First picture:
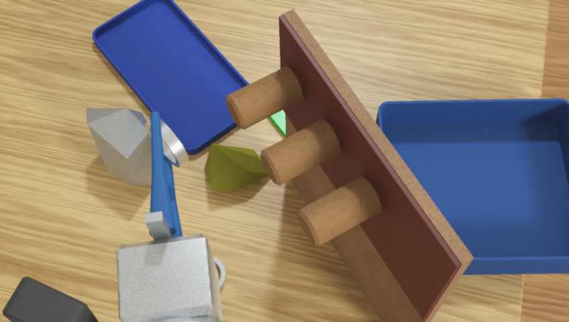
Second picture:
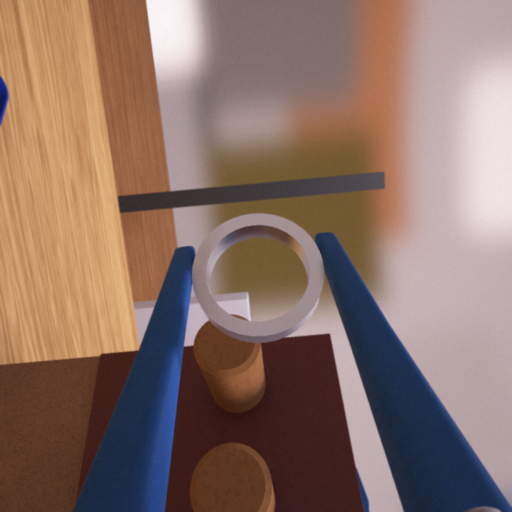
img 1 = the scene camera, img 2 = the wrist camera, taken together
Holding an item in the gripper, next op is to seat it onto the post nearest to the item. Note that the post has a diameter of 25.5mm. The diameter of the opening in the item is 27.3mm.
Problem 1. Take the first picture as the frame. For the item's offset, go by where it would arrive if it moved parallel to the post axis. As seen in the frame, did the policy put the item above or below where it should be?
Above
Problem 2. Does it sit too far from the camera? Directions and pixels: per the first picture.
No.
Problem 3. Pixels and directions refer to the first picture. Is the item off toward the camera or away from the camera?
toward the camera
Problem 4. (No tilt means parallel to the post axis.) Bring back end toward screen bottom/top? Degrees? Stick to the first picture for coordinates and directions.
Toward screen top, 10°
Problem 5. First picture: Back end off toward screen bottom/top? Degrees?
Toward screen bottom, 10°
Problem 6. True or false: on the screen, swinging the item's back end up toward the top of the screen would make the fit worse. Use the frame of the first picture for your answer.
False
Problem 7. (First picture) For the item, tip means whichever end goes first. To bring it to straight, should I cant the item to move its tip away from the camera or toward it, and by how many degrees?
Tip toward the camera, 6°
